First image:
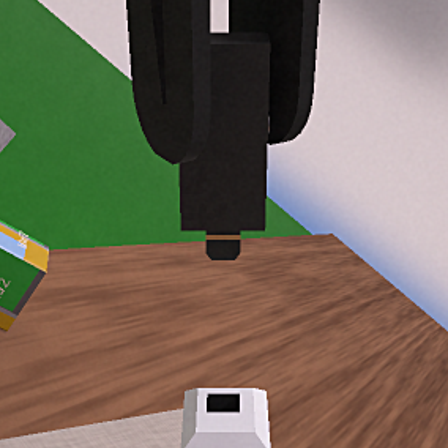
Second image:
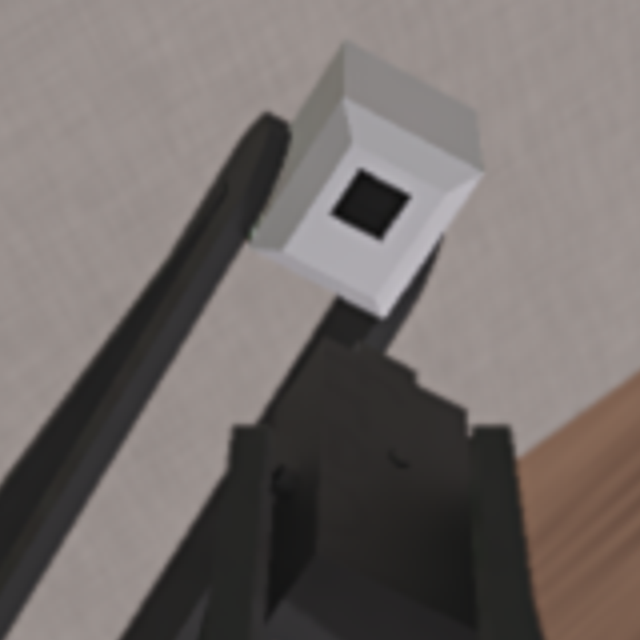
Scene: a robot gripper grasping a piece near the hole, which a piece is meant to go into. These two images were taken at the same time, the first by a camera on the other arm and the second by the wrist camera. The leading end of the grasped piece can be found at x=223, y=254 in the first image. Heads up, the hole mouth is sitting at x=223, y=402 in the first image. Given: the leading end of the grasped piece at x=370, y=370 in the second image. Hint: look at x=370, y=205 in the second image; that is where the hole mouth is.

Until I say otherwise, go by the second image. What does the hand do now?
It's lined up and straight, so slide it straight in.
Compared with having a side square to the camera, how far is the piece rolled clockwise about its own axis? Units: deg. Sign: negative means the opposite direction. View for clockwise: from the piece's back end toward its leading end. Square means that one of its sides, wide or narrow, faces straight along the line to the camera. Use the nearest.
31
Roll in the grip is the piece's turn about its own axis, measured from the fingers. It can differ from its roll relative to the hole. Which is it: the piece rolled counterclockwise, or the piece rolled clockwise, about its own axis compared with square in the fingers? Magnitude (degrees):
Clockwise, 31°
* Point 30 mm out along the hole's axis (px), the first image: x=222, y=243
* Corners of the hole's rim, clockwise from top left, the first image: x=207, y=393, x=239, y=393, x=239, y=412, x=206, y=412
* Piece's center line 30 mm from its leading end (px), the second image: x=370, y=615
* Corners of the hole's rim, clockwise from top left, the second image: x=359, y=166, x=413, y=195, x=381, y=243, x=327, y=214
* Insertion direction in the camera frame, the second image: [0.02, -0.43, 0.90]
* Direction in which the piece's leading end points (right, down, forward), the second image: [0.02, -0.43, 0.90]
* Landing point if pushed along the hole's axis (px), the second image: x=371, y=205
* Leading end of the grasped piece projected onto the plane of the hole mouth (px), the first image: x=223, y=402
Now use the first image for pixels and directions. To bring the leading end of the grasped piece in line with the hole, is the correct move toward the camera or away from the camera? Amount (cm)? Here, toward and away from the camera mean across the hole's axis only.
0.00 cm
